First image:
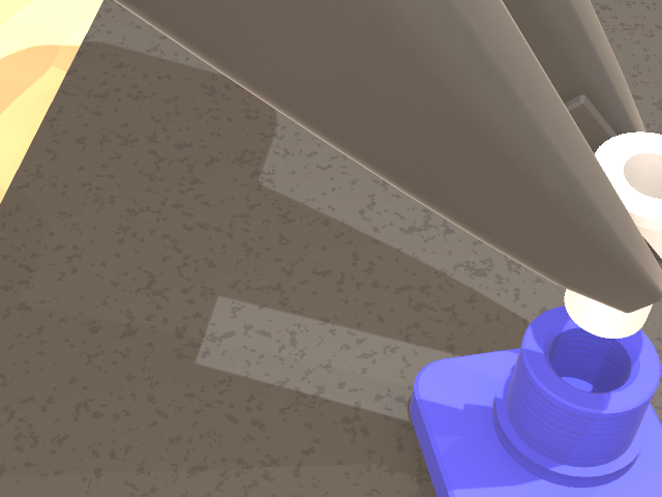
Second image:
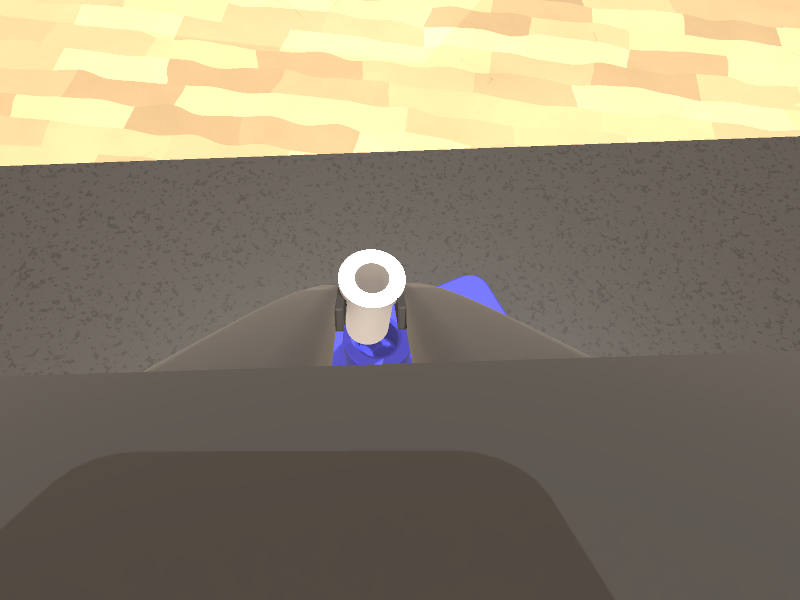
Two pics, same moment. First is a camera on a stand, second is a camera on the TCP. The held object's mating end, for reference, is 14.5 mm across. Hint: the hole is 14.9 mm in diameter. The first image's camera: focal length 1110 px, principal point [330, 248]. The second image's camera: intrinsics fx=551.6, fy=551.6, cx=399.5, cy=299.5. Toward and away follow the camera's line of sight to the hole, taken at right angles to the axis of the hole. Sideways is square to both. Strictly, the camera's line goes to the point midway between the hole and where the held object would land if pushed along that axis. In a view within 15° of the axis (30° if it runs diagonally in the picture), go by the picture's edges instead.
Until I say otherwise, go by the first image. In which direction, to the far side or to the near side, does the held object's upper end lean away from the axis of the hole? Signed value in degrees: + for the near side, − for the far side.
2
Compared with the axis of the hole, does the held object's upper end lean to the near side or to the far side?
Near side
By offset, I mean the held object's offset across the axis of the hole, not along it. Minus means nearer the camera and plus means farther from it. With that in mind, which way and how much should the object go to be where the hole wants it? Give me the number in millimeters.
-3.6 mm
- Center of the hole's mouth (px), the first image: [591, 355]
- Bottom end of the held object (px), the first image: [605, 305]
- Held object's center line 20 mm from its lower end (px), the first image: [635, 228]
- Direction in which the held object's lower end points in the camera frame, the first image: [-0.06, 0.66, 0.75]
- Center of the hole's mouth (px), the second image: [377, 336]
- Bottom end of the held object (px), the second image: [367, 324]
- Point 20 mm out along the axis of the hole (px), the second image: [378, 311]
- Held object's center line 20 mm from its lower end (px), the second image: [370, 297]
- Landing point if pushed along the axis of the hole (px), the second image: [367, 336]
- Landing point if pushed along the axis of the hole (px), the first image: [593, 339]
